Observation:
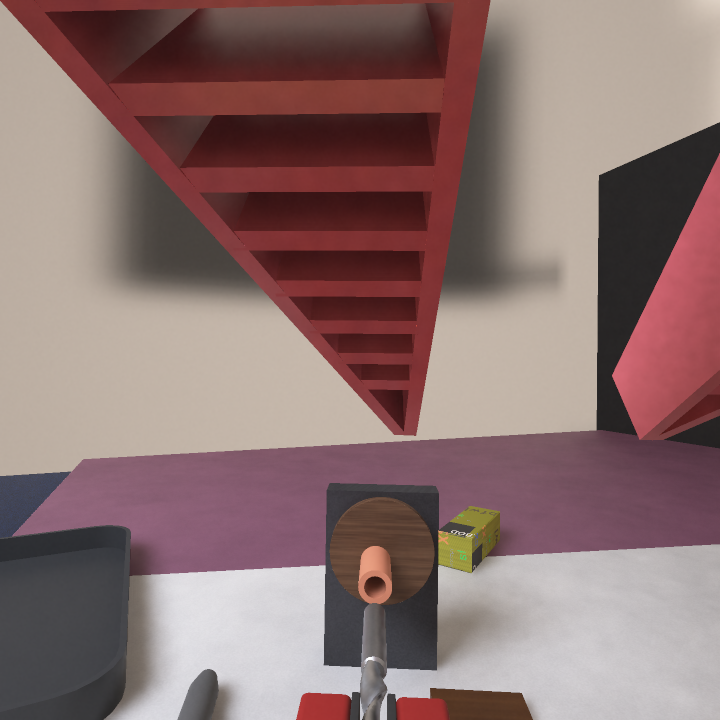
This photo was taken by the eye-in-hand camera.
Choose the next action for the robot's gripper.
It's lined up and straight, so guide it straight in.

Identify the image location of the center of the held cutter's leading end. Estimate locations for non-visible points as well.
(374, 612)

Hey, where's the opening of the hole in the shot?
(375, 587)

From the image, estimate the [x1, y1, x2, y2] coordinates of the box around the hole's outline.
[364, 576, 386, 598]

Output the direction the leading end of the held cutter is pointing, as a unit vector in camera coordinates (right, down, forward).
[0.04, 0.01, 1.00]

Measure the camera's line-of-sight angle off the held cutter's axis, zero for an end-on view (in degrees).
29 deg

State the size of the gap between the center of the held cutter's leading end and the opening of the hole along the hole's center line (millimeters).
16 mm

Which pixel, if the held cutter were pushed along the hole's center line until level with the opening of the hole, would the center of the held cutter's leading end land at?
(375, 587)

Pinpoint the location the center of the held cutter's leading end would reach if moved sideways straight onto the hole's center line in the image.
(374, 612)
